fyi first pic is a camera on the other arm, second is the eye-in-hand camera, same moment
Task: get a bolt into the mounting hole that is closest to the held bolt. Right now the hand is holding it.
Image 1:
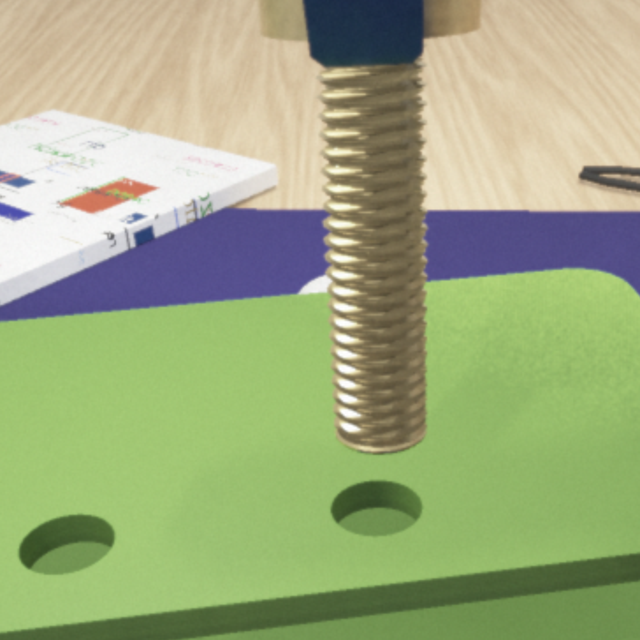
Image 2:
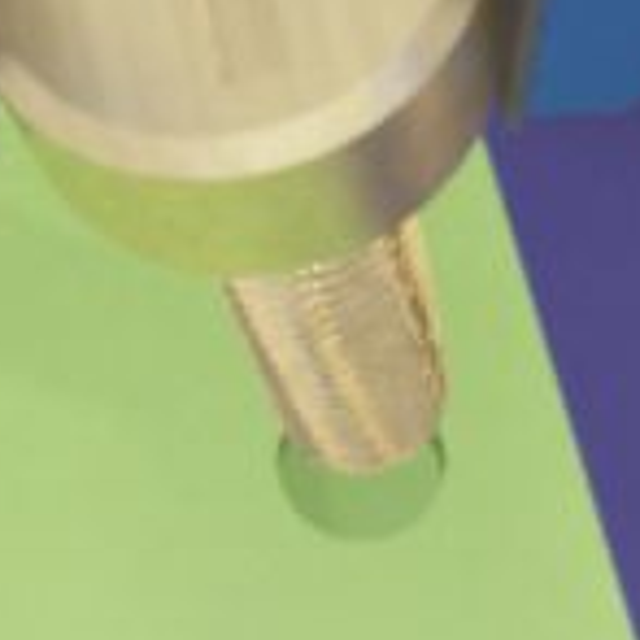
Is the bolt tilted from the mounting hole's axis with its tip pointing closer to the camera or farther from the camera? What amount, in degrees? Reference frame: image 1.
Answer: 7° closer

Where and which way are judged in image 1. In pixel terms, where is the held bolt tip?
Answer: (380, 434)

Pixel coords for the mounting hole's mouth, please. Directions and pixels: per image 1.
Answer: (376, 507)

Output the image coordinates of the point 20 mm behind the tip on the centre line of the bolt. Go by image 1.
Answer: (376, 280)

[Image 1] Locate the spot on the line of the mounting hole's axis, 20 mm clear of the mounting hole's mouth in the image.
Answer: (371, 376)

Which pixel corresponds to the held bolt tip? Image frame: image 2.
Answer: (361, 393)

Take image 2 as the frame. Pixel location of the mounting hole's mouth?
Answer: (360, 460)

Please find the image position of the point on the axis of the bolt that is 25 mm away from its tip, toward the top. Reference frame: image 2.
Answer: (315, 242)

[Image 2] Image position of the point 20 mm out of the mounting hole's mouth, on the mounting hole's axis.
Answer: (364, 360)

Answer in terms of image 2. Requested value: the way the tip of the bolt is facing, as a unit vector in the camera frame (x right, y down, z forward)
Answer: [0.15, 0.34, 0.93]

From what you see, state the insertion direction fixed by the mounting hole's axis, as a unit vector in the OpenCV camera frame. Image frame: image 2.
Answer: [0.03, 0.35, 0.94]

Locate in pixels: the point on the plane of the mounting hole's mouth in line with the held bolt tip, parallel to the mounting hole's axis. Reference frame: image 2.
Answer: (360, 449)

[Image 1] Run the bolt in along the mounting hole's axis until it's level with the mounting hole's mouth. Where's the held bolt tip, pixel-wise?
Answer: (383, 507)
